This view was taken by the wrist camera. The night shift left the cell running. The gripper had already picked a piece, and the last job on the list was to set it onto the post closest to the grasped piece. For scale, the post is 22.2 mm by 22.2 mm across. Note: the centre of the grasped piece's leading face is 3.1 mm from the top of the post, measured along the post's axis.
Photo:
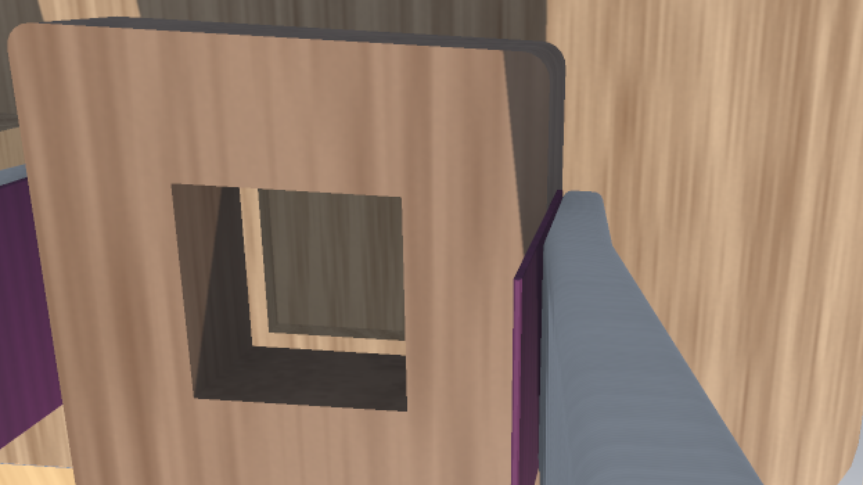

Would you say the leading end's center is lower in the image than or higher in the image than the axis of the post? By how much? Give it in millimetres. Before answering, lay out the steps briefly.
Leading end at (341, 259), post at (348, 254)
Gap along the axis ≈ 3.1 mm
Pushed straight on, it lands at (348, 253)
Its miss has a component of 1.4 px toward the top of the picture
Scale that way ≈ 8.27 px/mm
Offset = 1.4 / 8.27 = 0.2 mm
Answer: 0.2 mm higher
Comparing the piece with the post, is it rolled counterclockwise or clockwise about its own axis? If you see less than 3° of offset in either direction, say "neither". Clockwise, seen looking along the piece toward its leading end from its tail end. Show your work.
Across its leading end, its midline runs from (330, 28) to (351, 458)
Matched to the post, that would run from (330, 28) to (351, 458)
So it's rolled about 0°
Answer: neither
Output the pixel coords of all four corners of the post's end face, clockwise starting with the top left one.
(267, 173), (423, 182), (426, 332), (278, 323)
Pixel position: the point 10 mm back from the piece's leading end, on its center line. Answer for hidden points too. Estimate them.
(315, 282)
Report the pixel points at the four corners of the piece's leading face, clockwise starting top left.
(95, 14), (566, 42), (553, 471), (149, 445)
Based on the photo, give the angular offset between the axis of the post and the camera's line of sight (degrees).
22
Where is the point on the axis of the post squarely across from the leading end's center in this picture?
(341, 261)
